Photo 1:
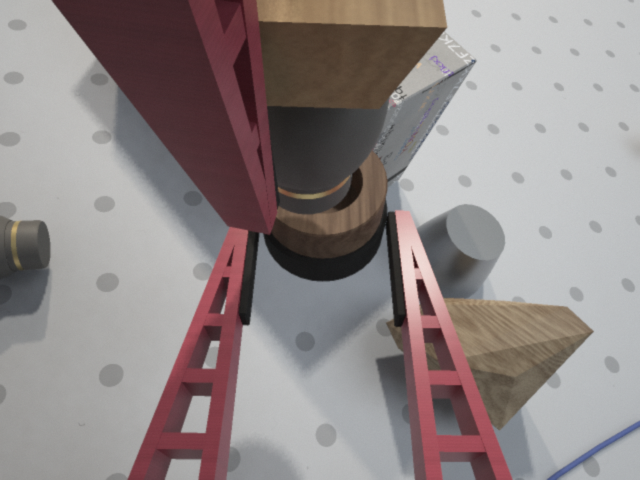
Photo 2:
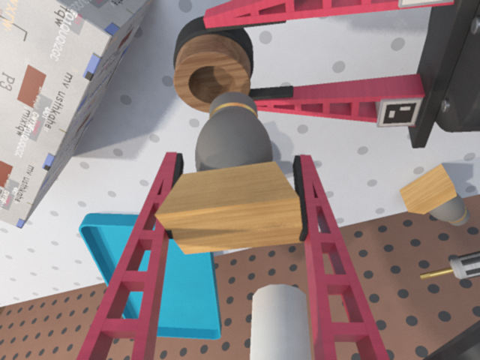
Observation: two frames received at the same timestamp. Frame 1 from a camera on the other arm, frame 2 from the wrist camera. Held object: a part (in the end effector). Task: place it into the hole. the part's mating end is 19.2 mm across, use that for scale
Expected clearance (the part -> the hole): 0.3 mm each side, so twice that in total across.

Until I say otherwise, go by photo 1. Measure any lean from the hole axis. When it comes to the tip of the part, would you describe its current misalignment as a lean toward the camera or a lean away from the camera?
Away
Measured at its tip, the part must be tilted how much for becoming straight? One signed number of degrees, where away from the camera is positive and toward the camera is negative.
-2°
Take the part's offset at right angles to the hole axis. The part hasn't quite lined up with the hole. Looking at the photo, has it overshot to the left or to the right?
It has overshot to the left.
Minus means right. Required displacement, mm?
-3.9 mm
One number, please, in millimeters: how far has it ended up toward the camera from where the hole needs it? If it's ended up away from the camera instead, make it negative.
+8.4 mm
